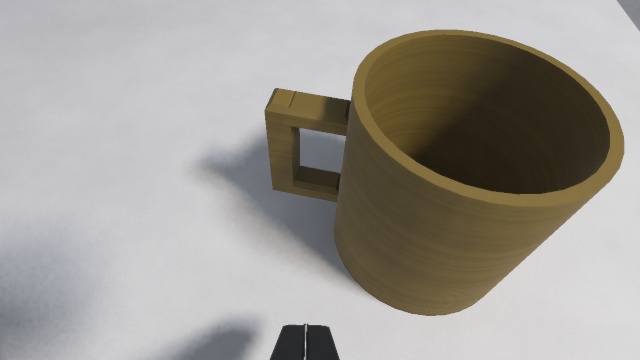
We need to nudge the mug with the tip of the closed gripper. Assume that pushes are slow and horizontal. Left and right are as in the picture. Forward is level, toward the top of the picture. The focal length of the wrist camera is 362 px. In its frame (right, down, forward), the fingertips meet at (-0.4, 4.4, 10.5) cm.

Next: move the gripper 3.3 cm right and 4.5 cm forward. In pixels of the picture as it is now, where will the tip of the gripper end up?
(398, 205)

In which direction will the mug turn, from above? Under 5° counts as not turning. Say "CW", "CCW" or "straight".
straight
